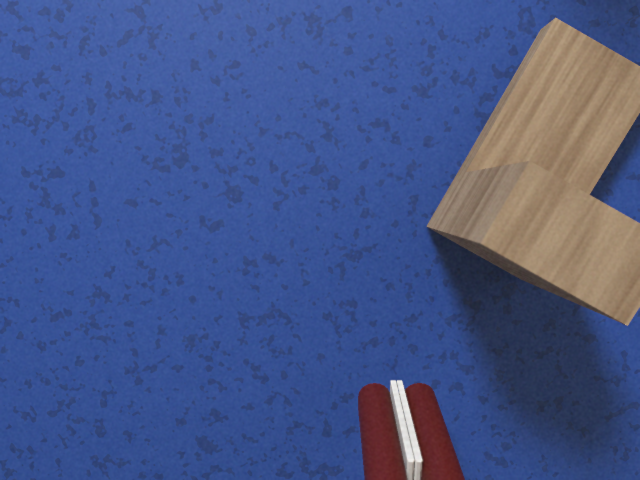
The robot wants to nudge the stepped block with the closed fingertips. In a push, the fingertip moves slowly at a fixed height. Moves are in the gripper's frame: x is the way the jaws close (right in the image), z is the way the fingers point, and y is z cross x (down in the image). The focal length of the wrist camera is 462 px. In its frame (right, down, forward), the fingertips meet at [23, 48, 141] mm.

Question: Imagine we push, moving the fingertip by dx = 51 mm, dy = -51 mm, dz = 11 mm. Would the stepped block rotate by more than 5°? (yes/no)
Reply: yes

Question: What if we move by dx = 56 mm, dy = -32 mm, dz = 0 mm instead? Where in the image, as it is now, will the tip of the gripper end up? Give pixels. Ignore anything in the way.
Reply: [598, 301]

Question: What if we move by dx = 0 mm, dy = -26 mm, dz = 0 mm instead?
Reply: [398, 322]

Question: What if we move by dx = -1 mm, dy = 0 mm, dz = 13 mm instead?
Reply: [386, 373]
